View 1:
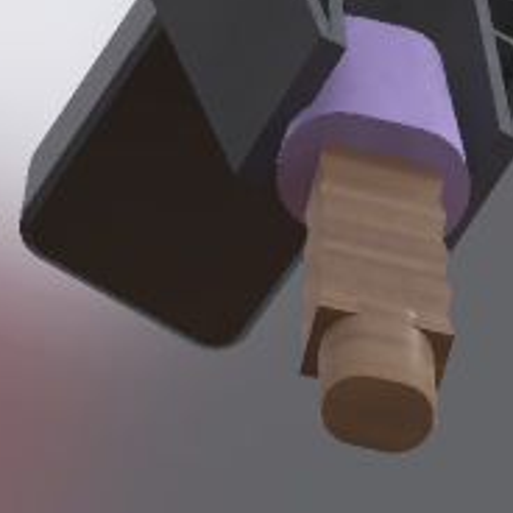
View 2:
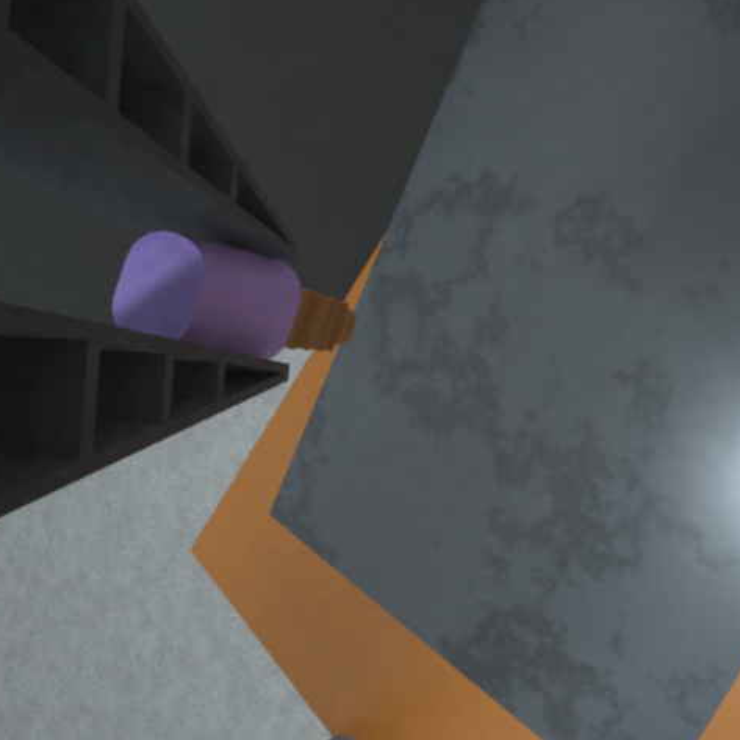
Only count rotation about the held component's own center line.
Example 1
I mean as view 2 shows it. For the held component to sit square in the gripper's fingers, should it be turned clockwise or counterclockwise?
counterclockwise
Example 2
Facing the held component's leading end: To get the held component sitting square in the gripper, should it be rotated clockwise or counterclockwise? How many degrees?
clockwise, 17°
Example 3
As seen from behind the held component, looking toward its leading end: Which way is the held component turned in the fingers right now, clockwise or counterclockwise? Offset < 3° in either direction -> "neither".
clockwise
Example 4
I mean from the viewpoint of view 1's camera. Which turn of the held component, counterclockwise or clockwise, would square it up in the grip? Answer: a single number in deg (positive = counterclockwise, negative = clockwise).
-17
